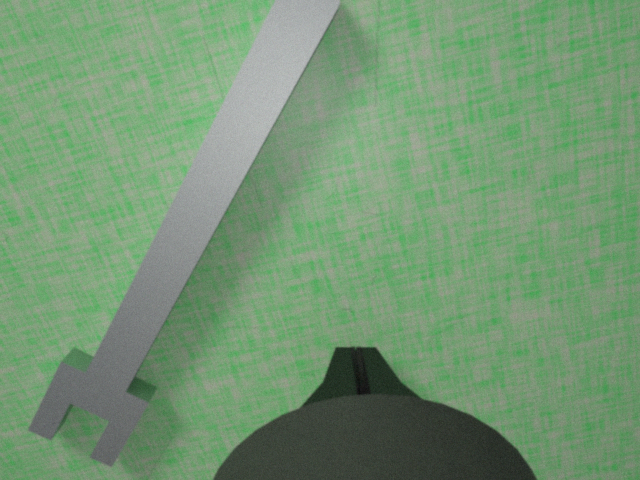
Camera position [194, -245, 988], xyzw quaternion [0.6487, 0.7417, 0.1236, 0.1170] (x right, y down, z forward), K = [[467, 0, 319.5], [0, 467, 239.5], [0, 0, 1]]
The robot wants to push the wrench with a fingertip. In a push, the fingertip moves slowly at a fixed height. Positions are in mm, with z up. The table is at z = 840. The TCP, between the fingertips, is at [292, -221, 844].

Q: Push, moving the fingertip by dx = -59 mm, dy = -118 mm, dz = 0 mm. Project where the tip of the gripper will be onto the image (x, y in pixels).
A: [10, 163]

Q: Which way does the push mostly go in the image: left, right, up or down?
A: left

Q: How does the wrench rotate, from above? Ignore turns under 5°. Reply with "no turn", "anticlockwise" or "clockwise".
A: anticlockwise

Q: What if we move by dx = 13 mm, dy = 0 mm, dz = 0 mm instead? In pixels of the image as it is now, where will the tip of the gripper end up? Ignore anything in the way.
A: [349, 396]

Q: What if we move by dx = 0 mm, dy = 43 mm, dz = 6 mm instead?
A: [475, 391]
